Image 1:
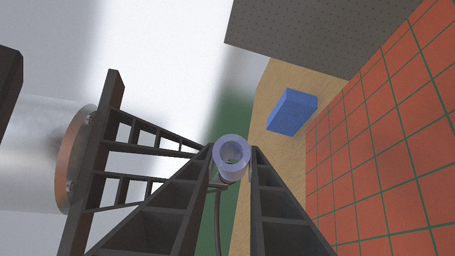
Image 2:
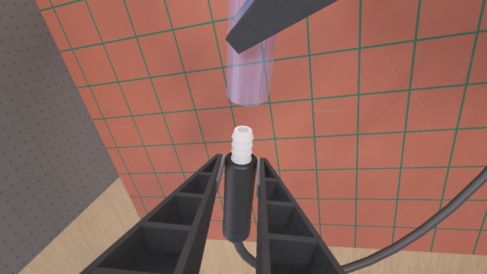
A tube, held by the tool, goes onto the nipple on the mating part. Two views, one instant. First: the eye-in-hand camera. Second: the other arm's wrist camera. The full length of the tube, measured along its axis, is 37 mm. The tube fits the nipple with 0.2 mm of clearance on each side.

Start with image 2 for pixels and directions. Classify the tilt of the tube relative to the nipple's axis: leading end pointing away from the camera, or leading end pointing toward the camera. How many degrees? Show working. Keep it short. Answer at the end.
If it were straight, the tube would be seen about 69° from end-on
It's seen about 59° from end-on
Its tail end leans 69 - 59 = 10° toward the camera, so its leading end points away from the camera
Answer: away, 10°

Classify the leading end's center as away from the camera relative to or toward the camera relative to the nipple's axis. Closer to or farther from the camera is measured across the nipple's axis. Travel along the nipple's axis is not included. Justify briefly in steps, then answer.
Leading end at (247, 95), nipple at (243, 129)
Gap along the axis ≈ 15.1 mm
Pushed straight on, it lands at (244, 132)
Its miss has a component of 2.9 px toward the camera
Scale that way ≈ 1.28 px/mm
Offset = 2.9 / 1.28 = 2.3 mm
Answer: toward
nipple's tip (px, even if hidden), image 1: (232, 170)
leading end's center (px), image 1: (232, 167)
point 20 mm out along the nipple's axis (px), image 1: (238, 165)
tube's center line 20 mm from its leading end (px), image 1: (232, 160)
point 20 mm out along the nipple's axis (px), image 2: (246, 79)
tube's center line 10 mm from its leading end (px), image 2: (249, 68)
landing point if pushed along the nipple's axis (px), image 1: (228, 171)

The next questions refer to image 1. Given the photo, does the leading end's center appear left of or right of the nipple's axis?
left

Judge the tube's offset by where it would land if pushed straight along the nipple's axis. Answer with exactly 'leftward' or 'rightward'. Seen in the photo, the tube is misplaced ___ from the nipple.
leftward

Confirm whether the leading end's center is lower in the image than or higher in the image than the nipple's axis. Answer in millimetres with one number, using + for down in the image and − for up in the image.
0.5

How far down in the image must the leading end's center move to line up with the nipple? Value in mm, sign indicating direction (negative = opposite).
-0.5
